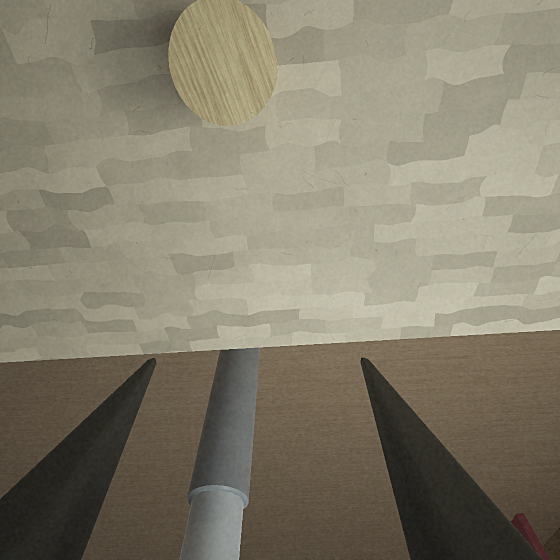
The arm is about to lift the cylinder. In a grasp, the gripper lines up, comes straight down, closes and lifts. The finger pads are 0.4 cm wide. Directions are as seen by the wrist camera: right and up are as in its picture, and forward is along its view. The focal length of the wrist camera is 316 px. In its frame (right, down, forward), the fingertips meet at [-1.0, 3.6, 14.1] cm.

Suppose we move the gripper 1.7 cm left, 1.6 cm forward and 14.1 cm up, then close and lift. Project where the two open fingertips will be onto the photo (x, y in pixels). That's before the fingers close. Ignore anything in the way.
[134, 68] and [317, 67]

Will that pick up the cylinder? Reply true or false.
true

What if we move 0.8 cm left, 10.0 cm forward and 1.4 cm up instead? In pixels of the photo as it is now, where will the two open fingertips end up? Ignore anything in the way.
[196, 308] and [315, 308]

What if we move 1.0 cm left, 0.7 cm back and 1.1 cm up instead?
[125, 338] and [341, 337]
